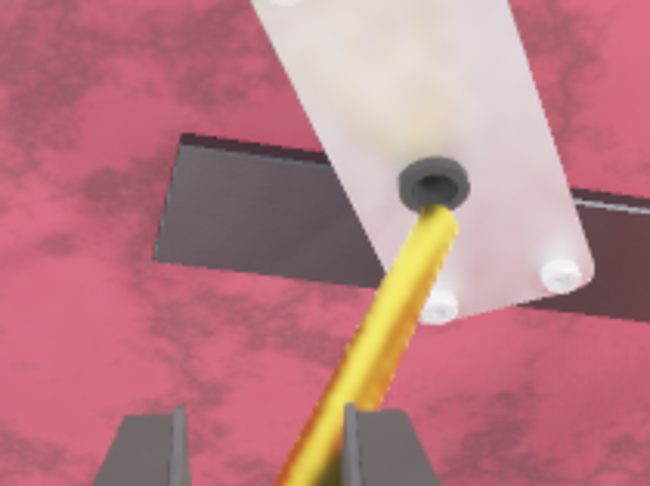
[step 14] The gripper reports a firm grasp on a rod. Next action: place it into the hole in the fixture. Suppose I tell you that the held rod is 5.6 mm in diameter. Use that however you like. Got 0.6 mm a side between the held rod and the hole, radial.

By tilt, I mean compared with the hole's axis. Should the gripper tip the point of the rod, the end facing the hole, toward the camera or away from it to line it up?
Toward the camera
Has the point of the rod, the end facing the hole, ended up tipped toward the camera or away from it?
Away from it
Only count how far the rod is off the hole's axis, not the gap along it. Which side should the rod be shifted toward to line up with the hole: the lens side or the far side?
the lens side
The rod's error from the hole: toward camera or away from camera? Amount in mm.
Away from camera, 1.2 mm.
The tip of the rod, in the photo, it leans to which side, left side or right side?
right
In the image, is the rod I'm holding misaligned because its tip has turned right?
Yes
